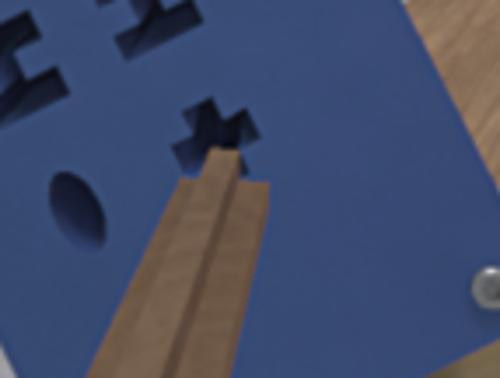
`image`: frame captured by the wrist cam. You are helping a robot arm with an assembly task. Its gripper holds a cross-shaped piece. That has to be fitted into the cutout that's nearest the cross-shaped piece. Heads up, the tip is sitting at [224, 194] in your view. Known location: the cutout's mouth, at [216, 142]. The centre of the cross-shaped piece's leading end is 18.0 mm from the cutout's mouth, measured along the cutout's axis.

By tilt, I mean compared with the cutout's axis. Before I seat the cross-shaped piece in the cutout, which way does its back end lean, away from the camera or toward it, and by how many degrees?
Away from the camera, by 3.0 degrees.
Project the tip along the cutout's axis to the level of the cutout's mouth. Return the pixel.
[232, 140]
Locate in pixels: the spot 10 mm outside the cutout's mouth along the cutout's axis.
[210, 169]
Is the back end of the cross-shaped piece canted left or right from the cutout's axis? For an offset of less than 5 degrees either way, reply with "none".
none
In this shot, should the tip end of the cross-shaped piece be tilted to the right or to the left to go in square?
It should be tilted to the left.
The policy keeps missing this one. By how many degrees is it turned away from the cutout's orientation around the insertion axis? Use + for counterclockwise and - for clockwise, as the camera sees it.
-28.2°
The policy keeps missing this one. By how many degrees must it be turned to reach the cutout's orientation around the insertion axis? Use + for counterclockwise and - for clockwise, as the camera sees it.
28.2°
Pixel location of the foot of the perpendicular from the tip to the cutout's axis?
[205, 195]
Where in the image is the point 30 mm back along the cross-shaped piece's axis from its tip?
[167, 358]
